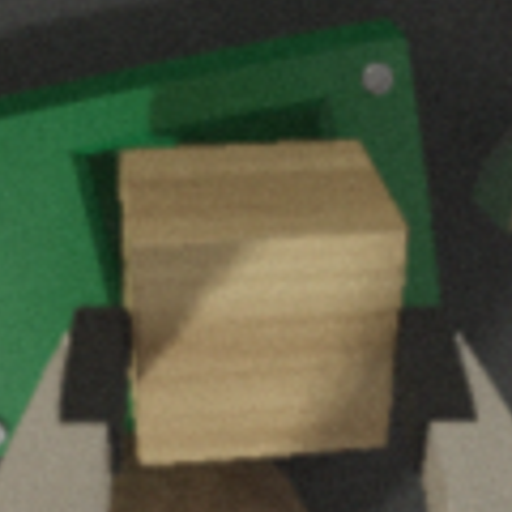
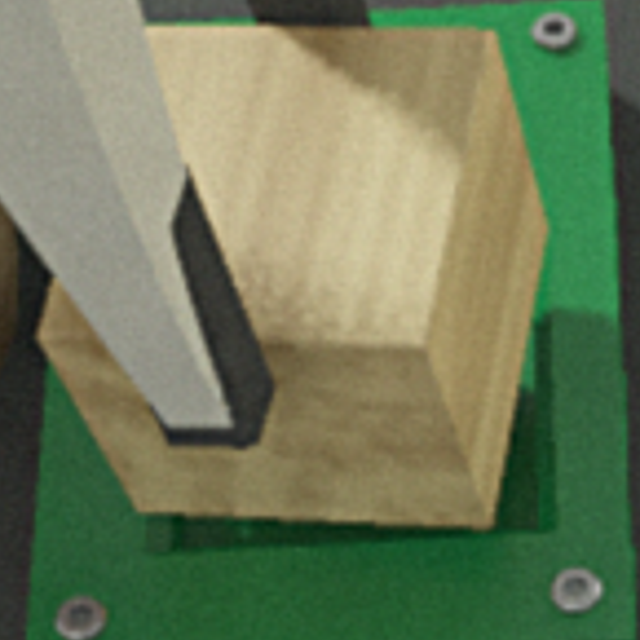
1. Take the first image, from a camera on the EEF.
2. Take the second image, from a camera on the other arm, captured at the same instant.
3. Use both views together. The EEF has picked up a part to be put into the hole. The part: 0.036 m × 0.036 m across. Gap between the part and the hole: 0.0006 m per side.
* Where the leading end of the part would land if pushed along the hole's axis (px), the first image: (237, 239)

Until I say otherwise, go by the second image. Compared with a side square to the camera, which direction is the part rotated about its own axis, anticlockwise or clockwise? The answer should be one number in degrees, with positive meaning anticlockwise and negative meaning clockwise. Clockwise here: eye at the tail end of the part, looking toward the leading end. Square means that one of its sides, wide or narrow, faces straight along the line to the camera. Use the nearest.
-29
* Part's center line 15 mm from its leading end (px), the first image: (253, 298)
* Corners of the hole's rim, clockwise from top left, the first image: (84, 158), (319, 110), (353, 319), (136, 363)
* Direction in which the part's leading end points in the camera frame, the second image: [0.13, 0.43, 0.90]

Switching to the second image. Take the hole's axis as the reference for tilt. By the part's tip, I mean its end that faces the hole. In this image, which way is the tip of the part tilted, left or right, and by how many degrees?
Right, 6 degrees

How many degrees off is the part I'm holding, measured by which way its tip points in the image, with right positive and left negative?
6°
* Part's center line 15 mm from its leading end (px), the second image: (309, 277)
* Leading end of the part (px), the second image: (346, 369)

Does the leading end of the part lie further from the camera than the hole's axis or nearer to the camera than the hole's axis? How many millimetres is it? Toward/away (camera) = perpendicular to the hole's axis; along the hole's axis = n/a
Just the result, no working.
2.0 mm nearer

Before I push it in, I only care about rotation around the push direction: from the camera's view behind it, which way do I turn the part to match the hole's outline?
Counterclockwise

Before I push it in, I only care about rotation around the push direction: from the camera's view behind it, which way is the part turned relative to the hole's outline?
Clockwise
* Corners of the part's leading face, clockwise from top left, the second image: (213, 221), (547, 230), (491, 529), (139, 513)
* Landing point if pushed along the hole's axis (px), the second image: (352, 394)
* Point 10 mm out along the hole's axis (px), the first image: (228, 267)
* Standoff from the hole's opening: 4.2 mm
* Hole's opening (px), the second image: (352, 378)
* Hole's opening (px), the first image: (224, 241)
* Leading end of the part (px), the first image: (239, 249)
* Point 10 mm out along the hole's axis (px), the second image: (338, 315)
